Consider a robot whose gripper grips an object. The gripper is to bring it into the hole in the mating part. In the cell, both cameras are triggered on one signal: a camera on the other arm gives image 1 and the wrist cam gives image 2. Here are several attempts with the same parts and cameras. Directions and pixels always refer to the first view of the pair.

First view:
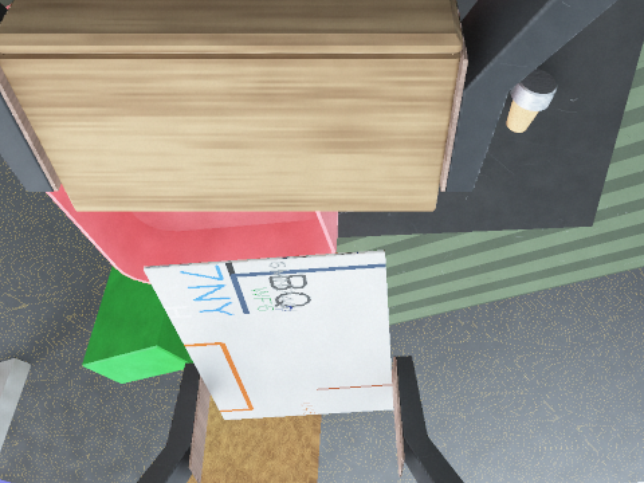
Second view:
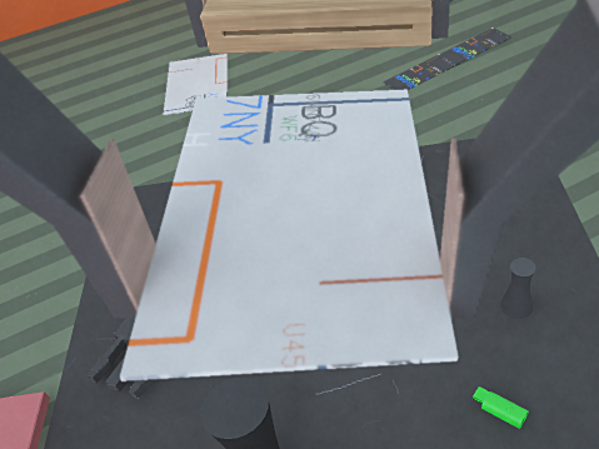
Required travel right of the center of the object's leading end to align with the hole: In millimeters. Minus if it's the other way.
1.4
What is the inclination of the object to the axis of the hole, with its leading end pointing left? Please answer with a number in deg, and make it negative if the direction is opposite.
4
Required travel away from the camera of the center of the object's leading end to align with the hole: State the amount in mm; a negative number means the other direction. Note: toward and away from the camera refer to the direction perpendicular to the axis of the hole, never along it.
-3.3
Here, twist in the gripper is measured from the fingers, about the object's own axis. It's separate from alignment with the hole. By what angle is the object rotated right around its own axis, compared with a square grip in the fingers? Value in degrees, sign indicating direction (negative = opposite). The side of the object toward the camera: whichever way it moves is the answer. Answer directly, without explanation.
0

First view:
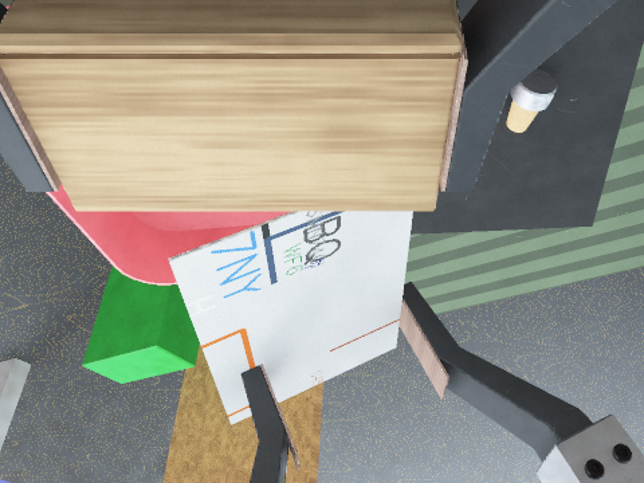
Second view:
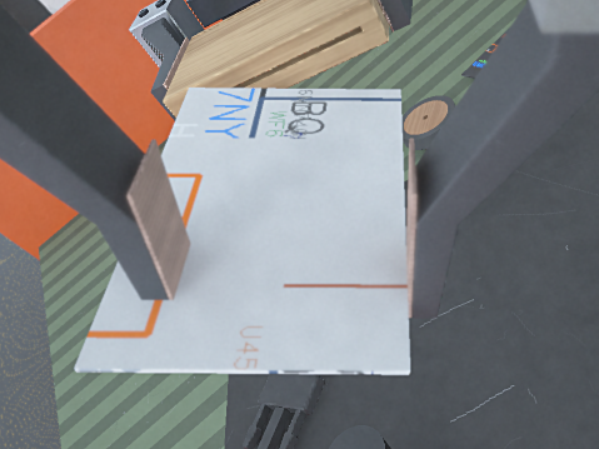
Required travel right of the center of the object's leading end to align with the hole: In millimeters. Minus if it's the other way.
-7.5
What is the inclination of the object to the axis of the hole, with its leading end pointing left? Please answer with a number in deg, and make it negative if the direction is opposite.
0
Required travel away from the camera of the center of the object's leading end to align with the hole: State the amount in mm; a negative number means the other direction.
-1.2
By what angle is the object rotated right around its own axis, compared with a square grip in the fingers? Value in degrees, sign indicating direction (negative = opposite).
1

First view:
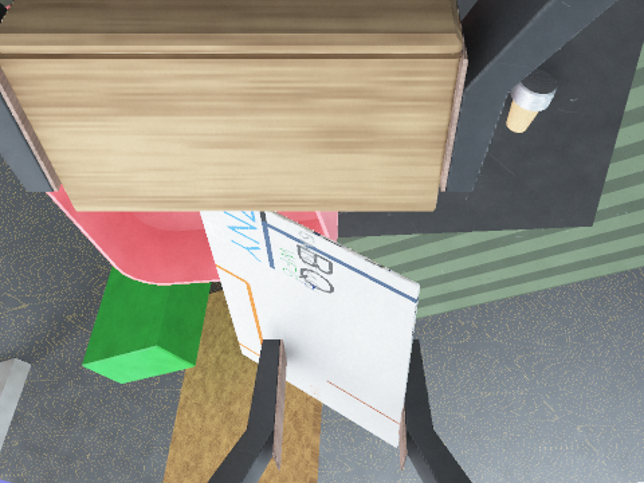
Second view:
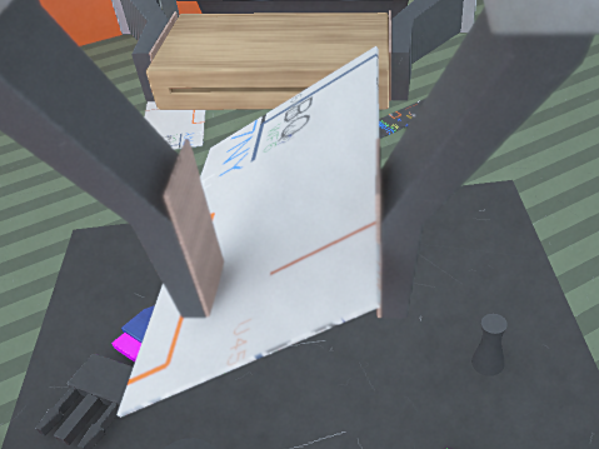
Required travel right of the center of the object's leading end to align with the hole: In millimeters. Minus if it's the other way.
-6.1
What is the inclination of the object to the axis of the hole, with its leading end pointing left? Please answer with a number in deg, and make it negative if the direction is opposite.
1
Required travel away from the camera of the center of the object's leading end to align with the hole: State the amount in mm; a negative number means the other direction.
2.8
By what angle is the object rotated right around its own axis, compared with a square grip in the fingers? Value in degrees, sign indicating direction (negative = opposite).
-31

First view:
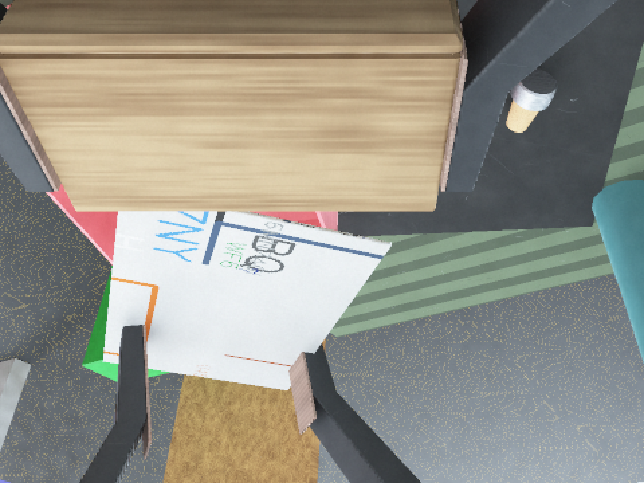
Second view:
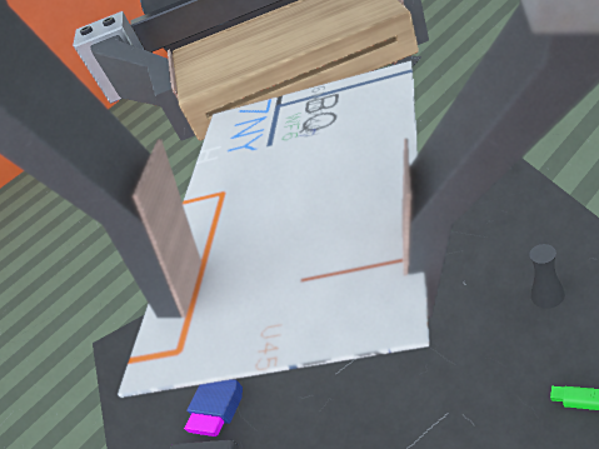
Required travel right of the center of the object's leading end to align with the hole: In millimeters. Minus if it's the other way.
0.0
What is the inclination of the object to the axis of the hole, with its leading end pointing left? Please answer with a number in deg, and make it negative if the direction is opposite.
-18
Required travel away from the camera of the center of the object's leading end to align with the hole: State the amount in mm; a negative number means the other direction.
0.2
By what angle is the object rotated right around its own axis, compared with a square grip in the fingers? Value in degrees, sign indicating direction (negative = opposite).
-16

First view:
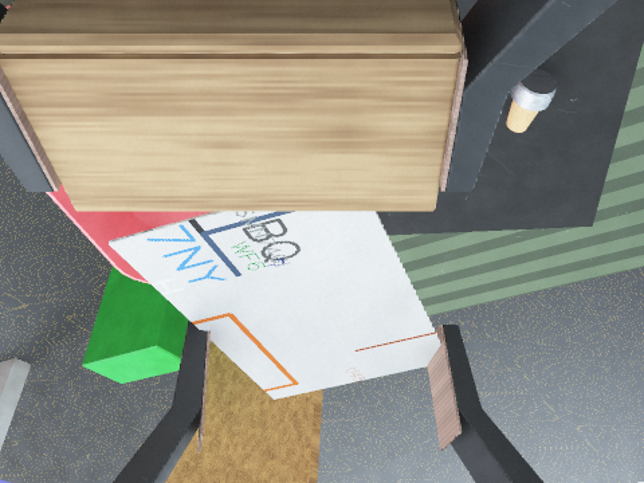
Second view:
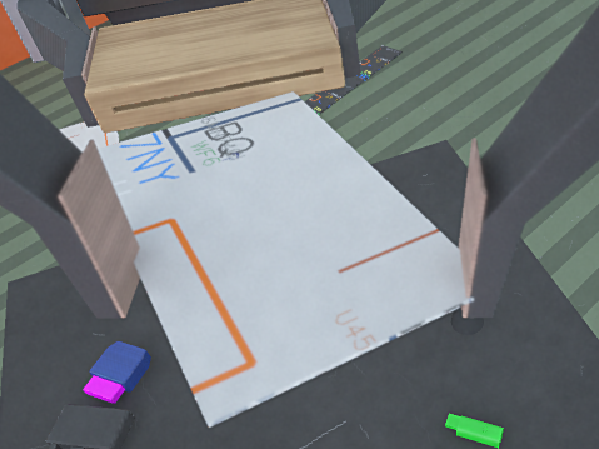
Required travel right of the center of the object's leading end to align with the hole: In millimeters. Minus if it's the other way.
6.5
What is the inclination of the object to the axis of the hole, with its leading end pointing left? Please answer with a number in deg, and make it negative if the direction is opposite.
18
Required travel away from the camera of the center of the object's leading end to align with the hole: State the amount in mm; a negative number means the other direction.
-3.8
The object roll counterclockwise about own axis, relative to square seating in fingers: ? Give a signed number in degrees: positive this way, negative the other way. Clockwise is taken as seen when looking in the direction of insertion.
1
